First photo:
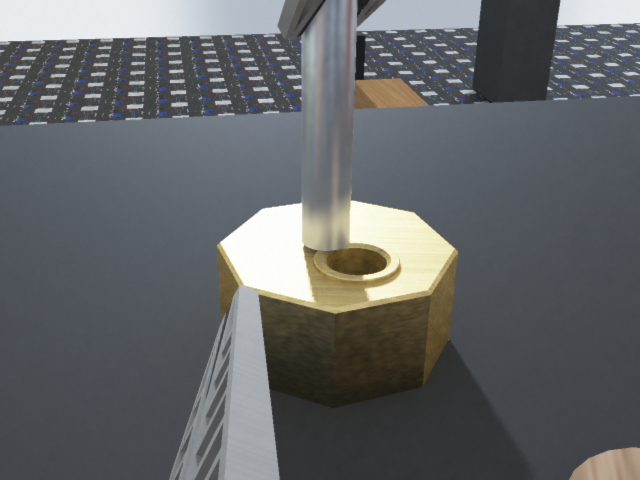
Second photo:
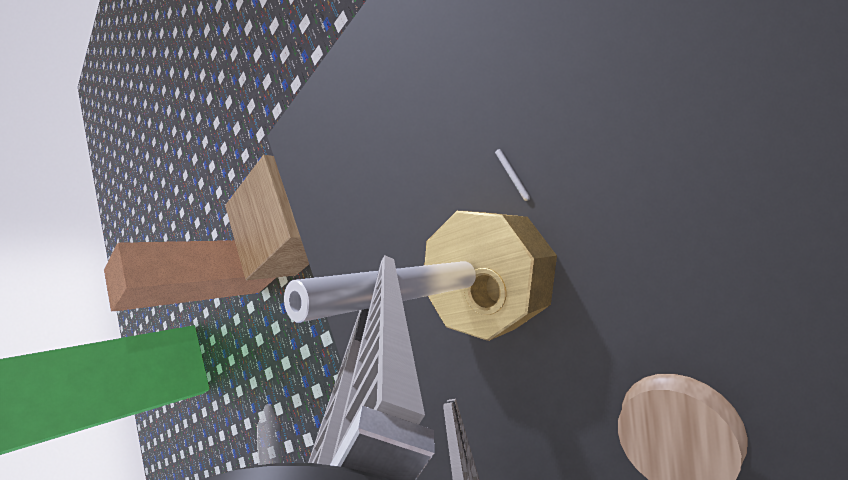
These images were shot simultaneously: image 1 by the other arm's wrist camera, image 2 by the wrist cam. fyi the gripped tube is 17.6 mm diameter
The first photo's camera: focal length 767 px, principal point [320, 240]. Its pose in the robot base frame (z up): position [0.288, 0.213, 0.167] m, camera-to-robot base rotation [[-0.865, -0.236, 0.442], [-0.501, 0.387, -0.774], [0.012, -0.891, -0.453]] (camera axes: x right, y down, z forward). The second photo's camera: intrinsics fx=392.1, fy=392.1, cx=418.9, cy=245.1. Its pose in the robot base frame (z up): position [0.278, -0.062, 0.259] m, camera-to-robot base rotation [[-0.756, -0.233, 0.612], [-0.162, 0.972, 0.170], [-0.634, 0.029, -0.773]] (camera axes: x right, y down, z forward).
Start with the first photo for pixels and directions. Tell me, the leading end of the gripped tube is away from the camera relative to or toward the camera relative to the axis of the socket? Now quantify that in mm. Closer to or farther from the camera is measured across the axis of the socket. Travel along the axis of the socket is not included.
Away, 13 mm
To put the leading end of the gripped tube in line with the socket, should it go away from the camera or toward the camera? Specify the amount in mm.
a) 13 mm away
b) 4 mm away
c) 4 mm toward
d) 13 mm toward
d
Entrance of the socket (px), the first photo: [356, 258]
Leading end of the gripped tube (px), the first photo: [325, 239]
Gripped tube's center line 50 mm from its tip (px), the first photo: [327, 106]
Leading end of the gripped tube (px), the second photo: [464, 274]
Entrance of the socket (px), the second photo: [483, 291]
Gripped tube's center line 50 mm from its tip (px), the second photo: [415, 282]
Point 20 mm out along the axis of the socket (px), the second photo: [466, 295]
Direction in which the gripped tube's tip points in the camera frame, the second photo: [0.63, -0.03, 0.77]
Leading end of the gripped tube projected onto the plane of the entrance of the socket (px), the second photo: [464, 274]
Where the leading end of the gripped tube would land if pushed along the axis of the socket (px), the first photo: [325, 240]
